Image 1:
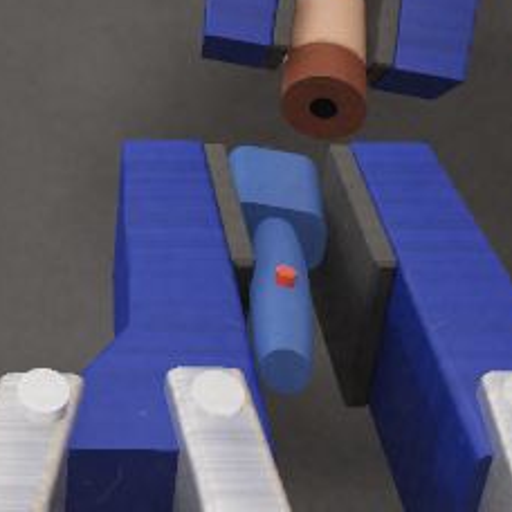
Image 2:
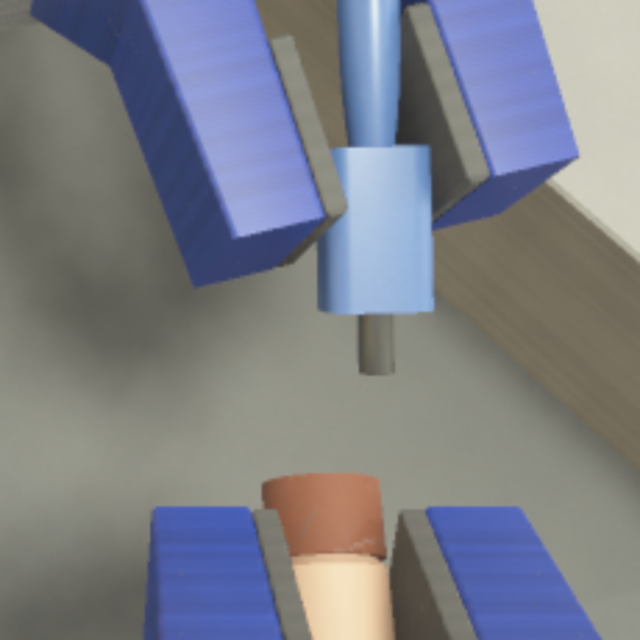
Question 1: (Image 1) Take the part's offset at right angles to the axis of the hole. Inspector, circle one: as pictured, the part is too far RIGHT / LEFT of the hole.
Left

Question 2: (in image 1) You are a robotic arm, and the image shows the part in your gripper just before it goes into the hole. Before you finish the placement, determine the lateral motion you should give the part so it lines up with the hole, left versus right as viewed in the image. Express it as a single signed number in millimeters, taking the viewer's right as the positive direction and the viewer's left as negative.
+7 mm

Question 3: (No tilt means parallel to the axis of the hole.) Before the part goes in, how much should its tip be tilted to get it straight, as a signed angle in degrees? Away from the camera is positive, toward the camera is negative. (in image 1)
-21.4°

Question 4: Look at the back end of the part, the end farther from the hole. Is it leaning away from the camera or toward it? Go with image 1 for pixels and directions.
Toward it

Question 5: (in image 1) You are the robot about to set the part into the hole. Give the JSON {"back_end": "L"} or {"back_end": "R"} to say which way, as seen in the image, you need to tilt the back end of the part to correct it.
{"back_end": "L"}
